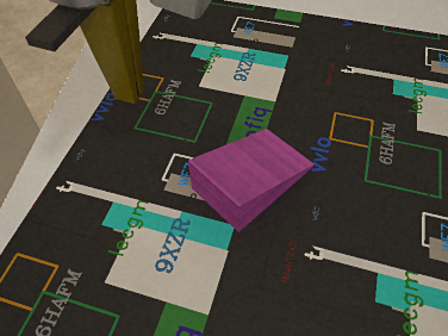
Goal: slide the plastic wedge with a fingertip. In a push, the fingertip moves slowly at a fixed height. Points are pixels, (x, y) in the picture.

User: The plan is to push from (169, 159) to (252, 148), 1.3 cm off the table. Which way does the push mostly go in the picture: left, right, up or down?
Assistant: right

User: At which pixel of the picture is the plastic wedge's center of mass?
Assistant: (243, 177)

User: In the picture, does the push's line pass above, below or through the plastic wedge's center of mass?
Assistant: Above it

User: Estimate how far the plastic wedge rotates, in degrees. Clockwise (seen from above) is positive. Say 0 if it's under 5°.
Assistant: 21
